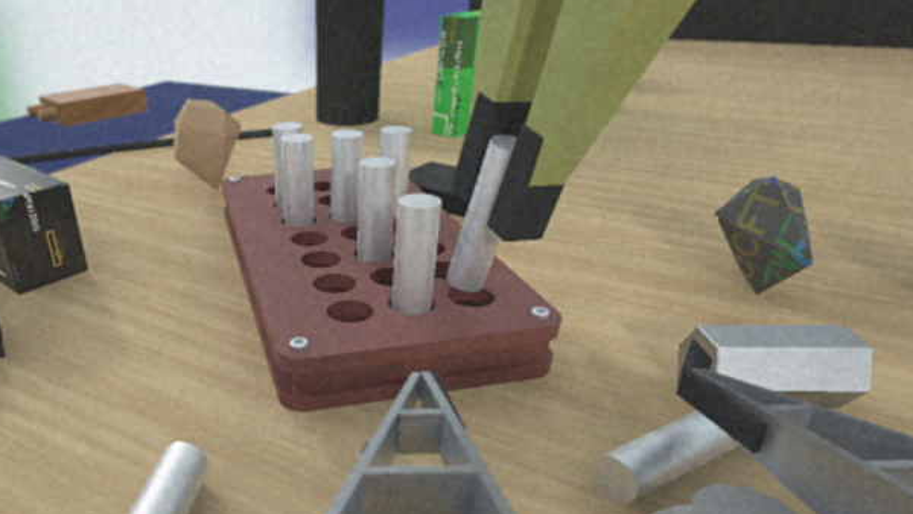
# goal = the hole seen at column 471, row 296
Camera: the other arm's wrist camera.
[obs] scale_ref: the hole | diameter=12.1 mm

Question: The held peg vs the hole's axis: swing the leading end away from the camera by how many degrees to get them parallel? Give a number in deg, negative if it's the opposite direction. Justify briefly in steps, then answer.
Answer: If it were straight, the held peg would be seen about 64° from end-on
It's seen about 59° from end-on
Its top leans 64 - 59 = 5° towards the camera, so its leading end points away from the camera
Answer: -5
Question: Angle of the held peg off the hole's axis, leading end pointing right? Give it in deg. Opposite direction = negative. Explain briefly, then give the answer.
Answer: Leading end at (464, 280)
30 mm back along its center line: (500, 176)
If it were straight, that would be at (479, 169)
The difference has a component of 22.4 px right
At about 4.3 px/mm, that's 22.4 / 4.3 = 5.2 mm
Its top leans asin(5.2 / 30) = 10° that way, so its leading end points left
Answer: -10
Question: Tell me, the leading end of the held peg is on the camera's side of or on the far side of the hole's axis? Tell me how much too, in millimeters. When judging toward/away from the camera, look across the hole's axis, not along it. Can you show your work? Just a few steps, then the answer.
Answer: Leading end at (464, 280), hole at (471, 296)
Gap along the axis ≈ 1.1 mm
Pushed straight in, it lands at (464, 284)
Its miss has a component of 10.7 px away from the camera
Scale that way ≈ 1.69 px/mm
Offset = 10.7 / 1.69 = 6.3 mm
Answer: Far side, 6.3 mm
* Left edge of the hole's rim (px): (447, 293)
